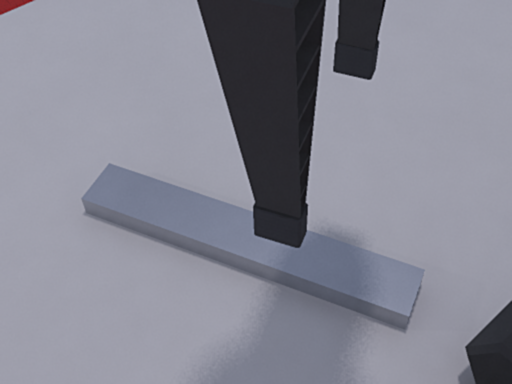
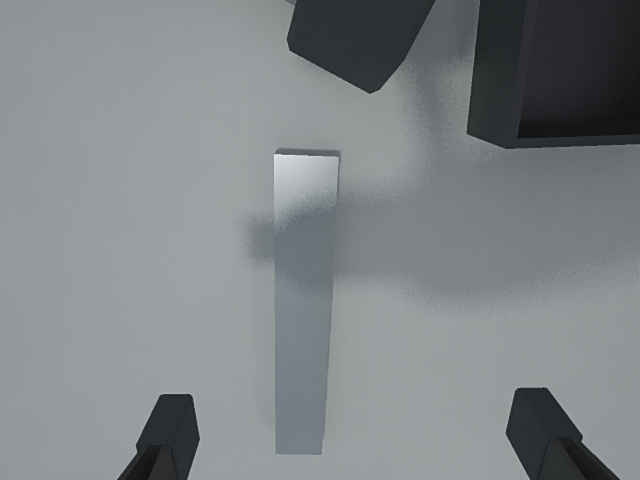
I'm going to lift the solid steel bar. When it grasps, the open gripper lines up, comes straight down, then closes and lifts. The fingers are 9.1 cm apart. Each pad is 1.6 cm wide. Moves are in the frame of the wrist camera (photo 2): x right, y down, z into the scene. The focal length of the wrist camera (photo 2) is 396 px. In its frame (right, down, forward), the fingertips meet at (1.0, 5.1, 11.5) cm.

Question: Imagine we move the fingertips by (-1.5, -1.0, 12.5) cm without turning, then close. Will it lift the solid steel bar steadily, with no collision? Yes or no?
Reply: Yes
